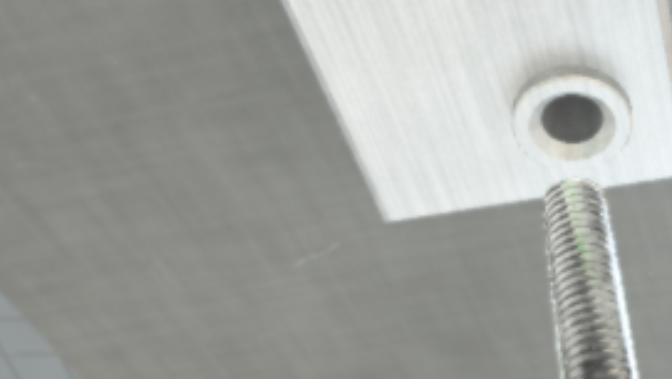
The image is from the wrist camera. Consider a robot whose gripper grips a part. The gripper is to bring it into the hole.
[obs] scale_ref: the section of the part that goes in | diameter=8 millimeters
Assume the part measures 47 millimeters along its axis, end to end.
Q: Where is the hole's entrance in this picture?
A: x=572, y=127
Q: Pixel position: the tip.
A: x=573, y=199
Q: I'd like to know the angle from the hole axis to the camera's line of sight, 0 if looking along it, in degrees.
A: 38.4
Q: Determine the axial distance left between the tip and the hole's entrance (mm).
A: 20.8
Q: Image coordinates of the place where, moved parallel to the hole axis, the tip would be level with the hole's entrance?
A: x=572, y=97
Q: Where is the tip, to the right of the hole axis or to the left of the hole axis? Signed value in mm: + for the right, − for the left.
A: 0.1
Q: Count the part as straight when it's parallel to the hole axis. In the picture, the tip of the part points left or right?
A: left
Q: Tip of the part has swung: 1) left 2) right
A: 1
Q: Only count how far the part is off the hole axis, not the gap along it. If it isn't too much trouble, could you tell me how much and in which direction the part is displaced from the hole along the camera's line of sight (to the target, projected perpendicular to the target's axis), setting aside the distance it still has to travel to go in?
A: 5.2 mm toward the camera
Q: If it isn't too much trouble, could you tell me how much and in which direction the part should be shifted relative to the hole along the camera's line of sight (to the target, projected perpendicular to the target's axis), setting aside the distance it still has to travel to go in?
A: 5.2 mm away from the camera
